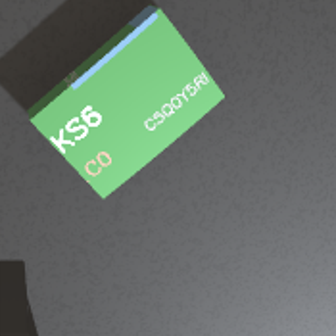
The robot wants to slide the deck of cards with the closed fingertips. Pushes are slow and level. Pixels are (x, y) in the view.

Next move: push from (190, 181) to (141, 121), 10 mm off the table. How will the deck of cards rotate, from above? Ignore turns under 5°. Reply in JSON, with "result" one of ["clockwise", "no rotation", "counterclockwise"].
{"result": "no rotation"}
